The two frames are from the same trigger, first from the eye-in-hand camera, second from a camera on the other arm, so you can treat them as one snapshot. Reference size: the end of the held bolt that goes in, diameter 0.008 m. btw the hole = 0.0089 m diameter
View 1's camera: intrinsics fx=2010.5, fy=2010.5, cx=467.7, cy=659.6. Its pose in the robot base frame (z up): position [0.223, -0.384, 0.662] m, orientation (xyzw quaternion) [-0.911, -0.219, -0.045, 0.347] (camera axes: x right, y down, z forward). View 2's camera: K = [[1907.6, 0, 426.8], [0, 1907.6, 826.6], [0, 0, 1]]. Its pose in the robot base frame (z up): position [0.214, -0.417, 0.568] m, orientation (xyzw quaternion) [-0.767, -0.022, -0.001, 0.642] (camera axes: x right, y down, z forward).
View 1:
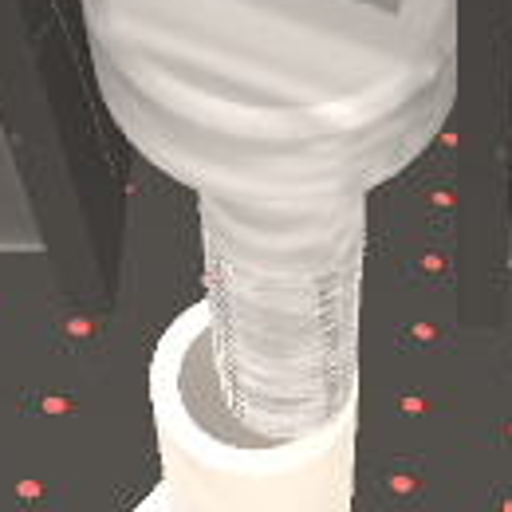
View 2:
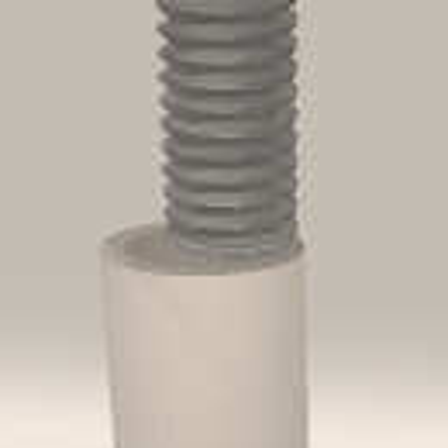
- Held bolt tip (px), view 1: [286, 378]
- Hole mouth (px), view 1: [254, 380]
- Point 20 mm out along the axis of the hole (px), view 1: [245, 195]
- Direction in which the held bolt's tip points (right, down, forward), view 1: [-0.08, 0.25, 0.96]
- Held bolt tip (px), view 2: [231, 236]
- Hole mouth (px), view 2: [202, 246]
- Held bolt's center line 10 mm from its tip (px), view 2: [228, 58]
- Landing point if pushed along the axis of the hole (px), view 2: [231, 243]
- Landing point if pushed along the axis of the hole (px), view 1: [286, 381]

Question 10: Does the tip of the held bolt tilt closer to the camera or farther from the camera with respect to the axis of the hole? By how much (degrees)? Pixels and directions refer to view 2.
Farther, 4°

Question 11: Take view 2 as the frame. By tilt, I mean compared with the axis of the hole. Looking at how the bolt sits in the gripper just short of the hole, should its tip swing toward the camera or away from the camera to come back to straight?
Its tip should swing 4° toward the camera.

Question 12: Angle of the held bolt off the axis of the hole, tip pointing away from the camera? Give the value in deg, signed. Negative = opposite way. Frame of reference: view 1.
4

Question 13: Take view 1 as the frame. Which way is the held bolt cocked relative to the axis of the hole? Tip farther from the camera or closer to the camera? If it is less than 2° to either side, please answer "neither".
Farther

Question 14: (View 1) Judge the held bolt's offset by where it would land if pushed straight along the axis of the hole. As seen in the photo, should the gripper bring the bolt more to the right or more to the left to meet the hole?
It should bring it more to the left.
